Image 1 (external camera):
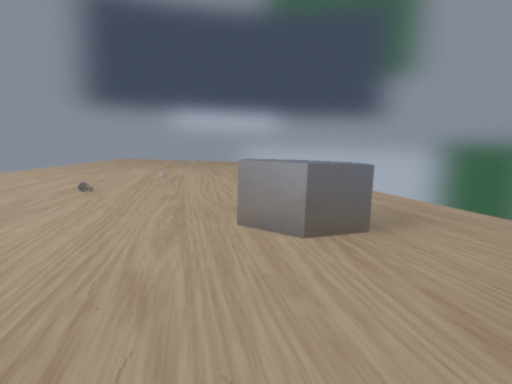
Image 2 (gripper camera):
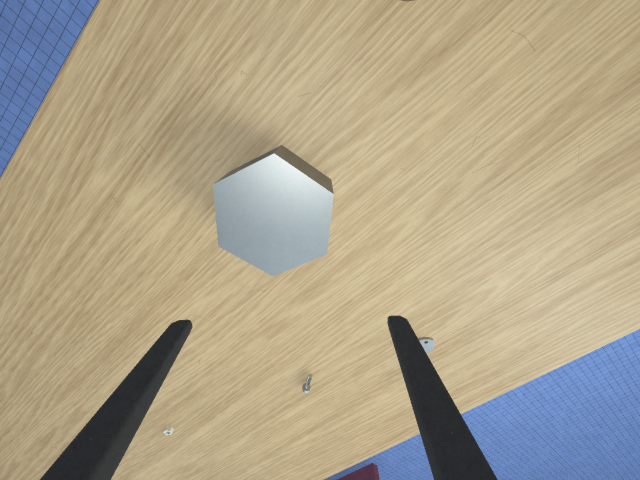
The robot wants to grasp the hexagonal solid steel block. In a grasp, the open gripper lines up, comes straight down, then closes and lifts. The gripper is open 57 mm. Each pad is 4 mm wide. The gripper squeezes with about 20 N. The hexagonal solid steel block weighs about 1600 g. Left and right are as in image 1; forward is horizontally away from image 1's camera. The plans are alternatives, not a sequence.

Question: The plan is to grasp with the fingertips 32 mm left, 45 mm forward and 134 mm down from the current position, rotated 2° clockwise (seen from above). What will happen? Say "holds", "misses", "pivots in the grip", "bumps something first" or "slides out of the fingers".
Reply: slides out of the fingers

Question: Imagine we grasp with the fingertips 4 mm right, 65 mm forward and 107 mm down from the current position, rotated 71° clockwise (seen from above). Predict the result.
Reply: The fingers miss it, and close on air.

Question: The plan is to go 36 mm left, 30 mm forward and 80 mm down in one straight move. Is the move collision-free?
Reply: Yes.

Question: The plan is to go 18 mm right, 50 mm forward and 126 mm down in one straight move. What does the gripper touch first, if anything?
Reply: The hexagonal solid steel block
